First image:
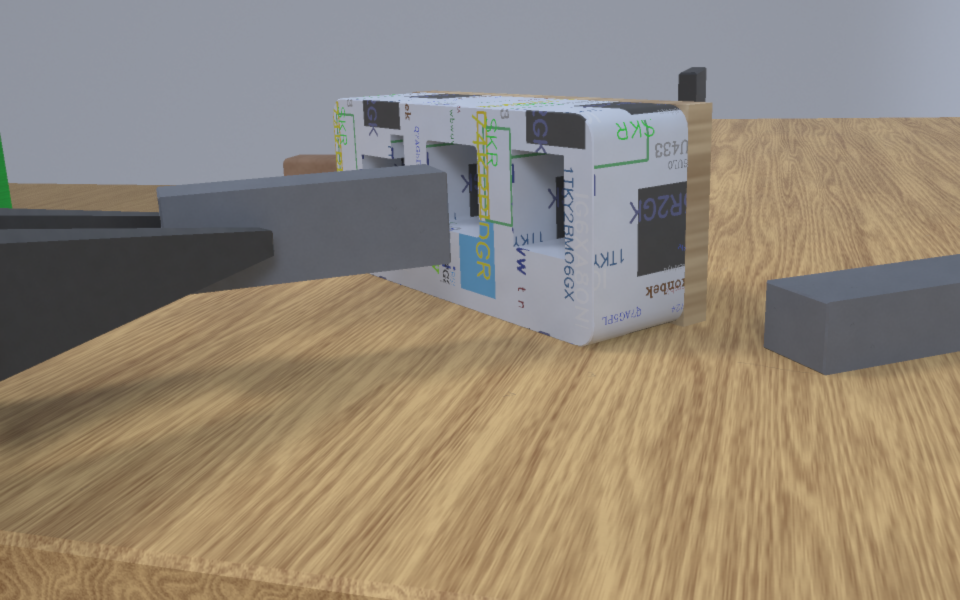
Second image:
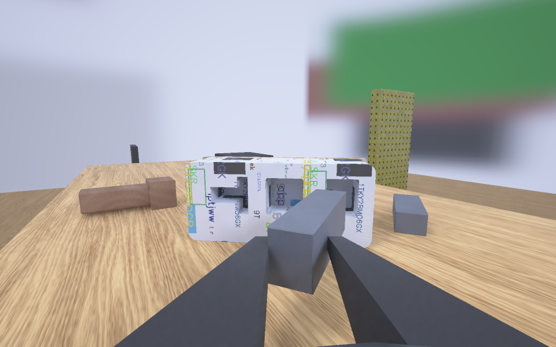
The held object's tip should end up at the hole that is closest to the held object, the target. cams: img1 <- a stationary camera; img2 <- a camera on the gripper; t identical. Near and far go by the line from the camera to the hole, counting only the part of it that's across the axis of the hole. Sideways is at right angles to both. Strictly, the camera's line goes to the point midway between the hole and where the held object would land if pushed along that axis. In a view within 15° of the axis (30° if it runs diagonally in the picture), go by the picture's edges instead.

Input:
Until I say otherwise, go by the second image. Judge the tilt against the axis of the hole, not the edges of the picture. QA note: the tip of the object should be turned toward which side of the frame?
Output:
Left
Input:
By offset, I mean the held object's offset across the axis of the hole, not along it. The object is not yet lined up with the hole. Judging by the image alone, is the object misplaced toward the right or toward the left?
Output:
Toward the left
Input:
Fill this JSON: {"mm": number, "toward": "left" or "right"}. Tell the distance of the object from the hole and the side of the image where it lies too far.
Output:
{"mm": 11.1, "toward": "left"}
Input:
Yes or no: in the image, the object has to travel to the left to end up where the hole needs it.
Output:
No
